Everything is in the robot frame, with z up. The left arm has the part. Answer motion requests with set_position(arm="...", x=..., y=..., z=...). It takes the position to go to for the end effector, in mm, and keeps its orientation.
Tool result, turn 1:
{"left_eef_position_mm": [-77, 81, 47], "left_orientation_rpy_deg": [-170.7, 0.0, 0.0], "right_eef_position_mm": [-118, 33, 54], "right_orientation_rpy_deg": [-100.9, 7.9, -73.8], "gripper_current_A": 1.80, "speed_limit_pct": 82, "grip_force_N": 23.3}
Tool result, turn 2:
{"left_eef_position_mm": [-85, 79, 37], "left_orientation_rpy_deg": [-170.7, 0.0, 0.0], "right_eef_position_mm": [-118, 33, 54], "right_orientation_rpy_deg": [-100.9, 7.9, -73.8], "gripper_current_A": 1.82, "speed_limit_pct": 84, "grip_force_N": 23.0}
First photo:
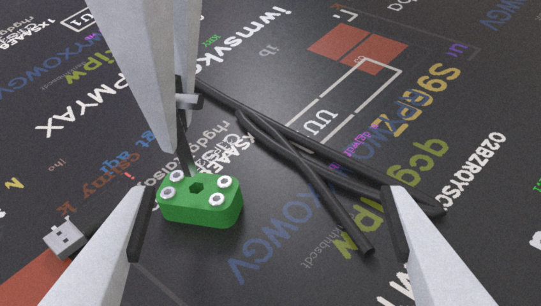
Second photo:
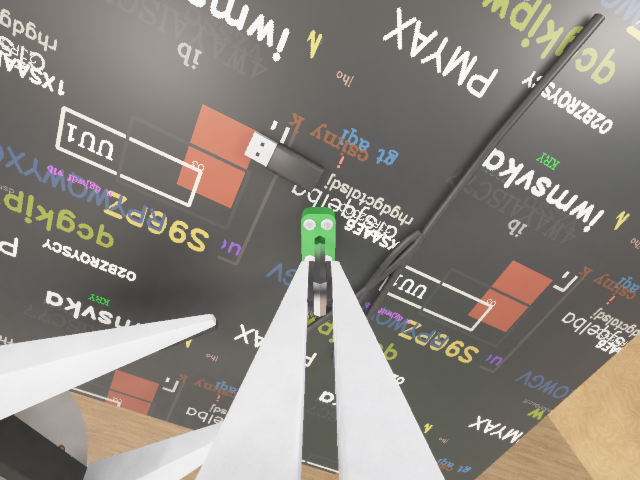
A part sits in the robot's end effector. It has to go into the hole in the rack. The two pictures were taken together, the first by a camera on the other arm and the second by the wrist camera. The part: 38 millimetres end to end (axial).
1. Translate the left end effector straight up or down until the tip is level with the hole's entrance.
set_position(arm="left", x=-85, y=79, z=28)
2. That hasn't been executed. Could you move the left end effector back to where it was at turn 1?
set_position(arm="left", x=-77, y=81, z=47)
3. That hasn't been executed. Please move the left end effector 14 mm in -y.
set_position(arm="left", x=-85, y=65, z=37)
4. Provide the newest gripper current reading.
1.82 A
